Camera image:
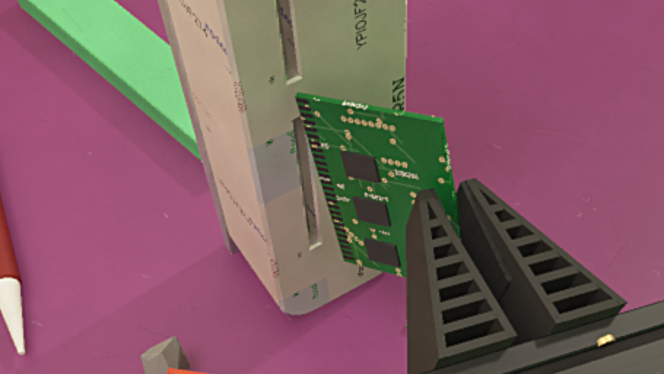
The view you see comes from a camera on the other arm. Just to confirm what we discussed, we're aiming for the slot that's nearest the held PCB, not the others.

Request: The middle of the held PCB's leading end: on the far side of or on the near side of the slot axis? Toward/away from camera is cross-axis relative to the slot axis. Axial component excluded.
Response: near side
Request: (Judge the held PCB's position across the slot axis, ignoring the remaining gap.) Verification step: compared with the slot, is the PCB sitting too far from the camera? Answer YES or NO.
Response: NO
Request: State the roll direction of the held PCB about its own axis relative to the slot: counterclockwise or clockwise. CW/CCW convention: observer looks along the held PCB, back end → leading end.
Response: clockwise
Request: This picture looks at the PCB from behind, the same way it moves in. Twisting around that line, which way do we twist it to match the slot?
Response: Counterclockwise.
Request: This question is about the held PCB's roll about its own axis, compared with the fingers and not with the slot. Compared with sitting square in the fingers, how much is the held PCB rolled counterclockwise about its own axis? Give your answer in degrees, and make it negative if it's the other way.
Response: 15
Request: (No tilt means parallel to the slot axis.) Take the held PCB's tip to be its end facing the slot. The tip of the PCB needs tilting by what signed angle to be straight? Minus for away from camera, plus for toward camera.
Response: +7°
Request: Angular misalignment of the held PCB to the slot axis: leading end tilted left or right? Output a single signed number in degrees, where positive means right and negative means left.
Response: -33
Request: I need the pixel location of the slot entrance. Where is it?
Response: (308, 188)
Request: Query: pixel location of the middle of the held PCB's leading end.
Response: (322, 183)
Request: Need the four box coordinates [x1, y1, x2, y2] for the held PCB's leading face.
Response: [294, 94, 345, 259]
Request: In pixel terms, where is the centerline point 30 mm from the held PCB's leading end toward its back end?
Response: (424, 206)
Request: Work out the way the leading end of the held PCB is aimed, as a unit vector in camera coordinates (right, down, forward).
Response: [-0.87, -0.27, 0.41]
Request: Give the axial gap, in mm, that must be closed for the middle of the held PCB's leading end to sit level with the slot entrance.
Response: 8.3 mm
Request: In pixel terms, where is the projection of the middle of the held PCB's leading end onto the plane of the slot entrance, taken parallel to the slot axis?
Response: (305, 161)
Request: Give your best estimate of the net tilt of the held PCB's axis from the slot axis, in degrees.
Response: 34°
